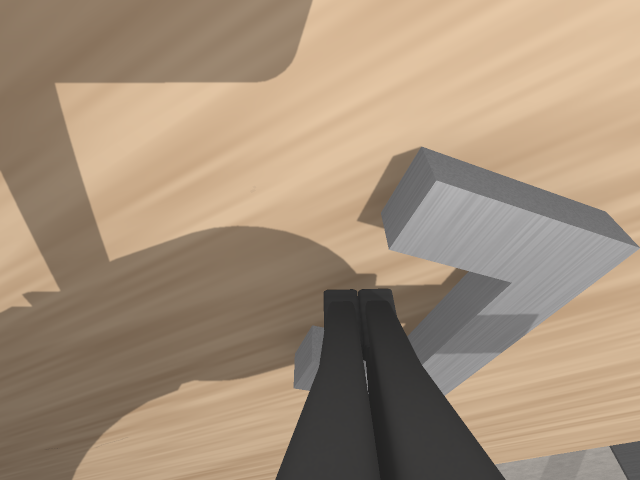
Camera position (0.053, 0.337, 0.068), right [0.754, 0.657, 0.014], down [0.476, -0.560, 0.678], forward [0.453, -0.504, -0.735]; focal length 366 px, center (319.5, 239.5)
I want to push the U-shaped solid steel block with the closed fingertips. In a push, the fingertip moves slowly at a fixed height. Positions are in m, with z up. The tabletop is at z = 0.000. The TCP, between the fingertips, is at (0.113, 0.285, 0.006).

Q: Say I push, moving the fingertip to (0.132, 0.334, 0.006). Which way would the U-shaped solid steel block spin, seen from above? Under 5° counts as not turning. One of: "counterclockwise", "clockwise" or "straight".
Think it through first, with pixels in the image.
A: The push goes from (356, 297) to (569, 227).
In the image, it goes mostly right.
The center of mass is at (441, 317).
The push's line passes above the center of mass.
Pushing right, above the center of mass, turns it clockwise.
Answer: clockwise

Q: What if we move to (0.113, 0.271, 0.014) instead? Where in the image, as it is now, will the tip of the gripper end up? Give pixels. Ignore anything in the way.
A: (322, 345)

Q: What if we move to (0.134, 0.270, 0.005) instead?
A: (371, 343)
